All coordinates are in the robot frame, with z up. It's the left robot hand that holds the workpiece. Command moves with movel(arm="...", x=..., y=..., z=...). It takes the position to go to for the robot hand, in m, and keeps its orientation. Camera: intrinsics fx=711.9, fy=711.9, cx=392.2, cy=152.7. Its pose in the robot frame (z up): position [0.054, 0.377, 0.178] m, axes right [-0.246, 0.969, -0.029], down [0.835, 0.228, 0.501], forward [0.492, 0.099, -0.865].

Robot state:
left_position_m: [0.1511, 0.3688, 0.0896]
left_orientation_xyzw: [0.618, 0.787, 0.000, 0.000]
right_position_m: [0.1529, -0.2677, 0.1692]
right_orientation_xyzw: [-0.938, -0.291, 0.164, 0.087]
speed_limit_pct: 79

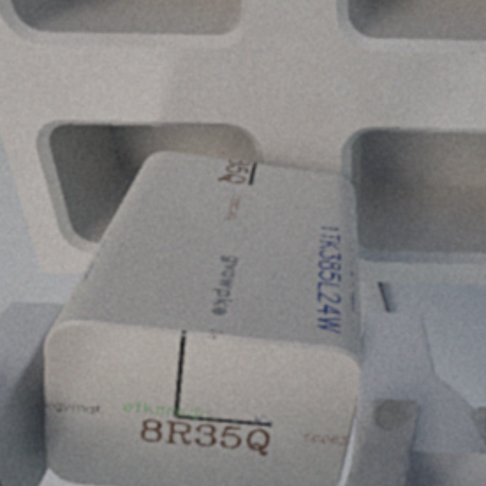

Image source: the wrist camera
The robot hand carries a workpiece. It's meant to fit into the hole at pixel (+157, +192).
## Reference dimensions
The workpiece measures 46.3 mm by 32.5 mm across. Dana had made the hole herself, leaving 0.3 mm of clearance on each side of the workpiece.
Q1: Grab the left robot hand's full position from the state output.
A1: [0.1511, 0.3688, 0.0896]
